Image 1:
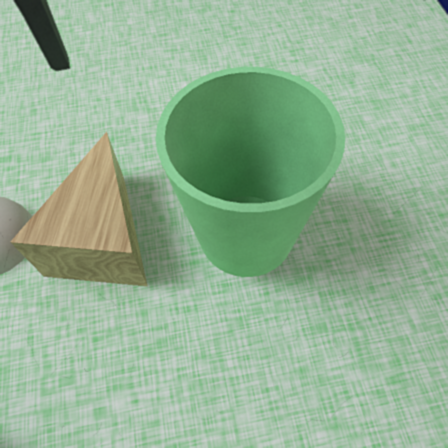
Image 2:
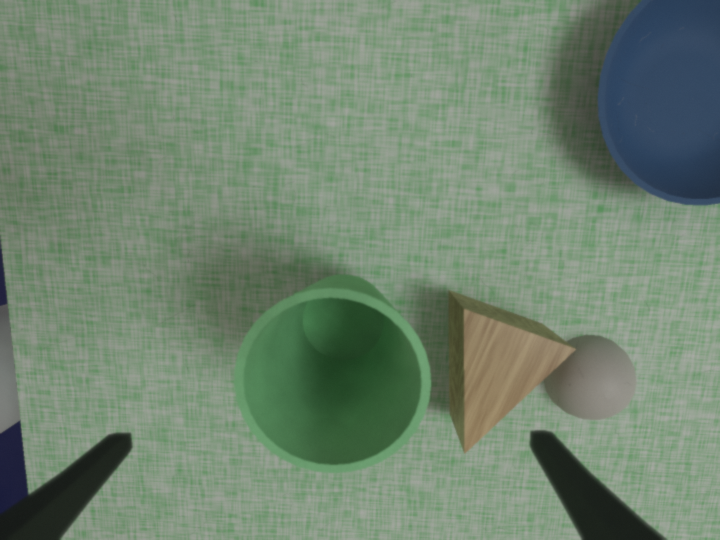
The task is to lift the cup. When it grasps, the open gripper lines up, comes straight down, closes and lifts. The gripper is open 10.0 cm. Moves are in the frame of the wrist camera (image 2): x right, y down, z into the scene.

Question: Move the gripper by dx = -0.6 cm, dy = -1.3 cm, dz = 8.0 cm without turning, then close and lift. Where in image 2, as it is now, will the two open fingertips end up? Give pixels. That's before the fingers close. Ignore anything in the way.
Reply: [214, 338] and [445, 336]

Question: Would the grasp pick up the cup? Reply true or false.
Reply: true
